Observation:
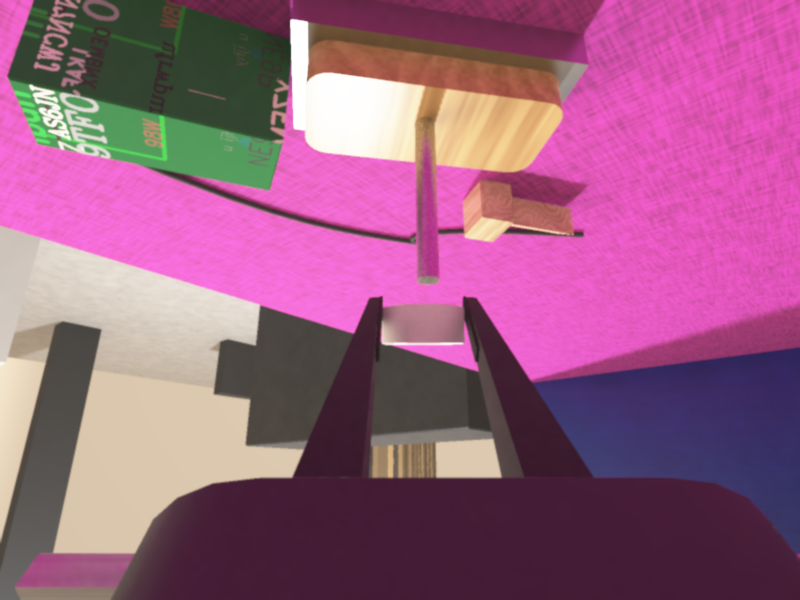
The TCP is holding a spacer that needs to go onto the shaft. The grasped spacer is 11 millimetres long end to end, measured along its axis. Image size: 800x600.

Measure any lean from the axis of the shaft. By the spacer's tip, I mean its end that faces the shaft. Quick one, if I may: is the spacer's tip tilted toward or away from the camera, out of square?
Toward
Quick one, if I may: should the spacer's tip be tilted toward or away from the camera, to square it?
Away
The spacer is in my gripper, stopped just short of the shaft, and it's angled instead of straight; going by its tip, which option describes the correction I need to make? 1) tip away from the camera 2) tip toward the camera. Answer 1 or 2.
1
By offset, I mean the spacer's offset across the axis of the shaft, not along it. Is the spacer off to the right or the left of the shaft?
It's off to the left.
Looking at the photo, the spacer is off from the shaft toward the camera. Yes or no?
Yes
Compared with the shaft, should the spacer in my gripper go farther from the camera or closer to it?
It should go farther from the camera.
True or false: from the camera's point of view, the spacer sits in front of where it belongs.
True
